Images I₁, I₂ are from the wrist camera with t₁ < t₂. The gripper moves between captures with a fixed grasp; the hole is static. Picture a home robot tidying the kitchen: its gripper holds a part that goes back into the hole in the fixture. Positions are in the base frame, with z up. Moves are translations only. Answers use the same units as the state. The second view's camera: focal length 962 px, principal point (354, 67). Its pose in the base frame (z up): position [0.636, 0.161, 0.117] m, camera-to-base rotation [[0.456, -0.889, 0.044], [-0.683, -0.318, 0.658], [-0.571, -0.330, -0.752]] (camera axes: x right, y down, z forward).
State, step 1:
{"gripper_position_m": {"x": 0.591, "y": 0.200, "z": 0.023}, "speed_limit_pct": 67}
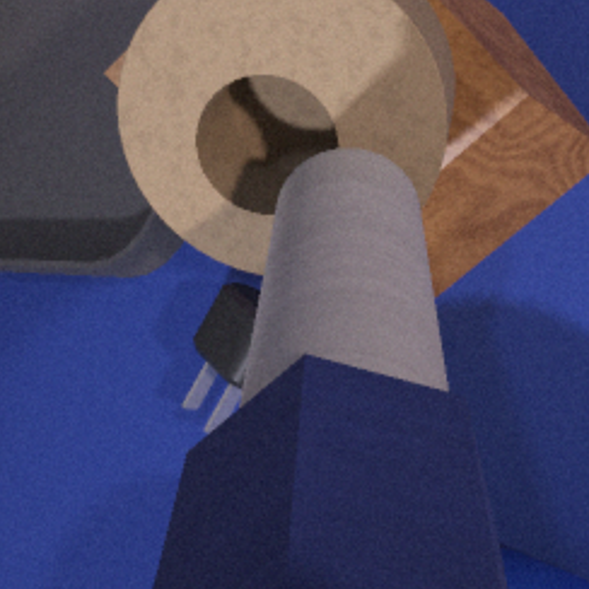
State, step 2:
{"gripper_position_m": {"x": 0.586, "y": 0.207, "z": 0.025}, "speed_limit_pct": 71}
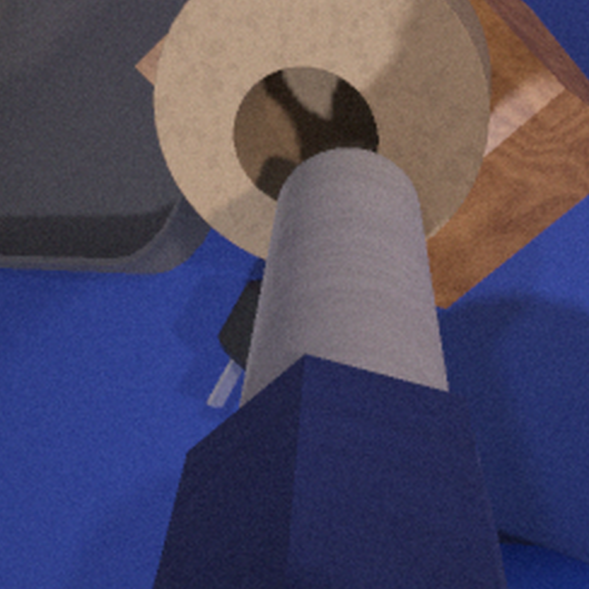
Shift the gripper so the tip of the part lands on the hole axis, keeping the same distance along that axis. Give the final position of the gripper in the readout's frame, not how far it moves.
{"x": 0.595, "y": 0.217, "z": 0.037}
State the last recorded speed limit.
71%
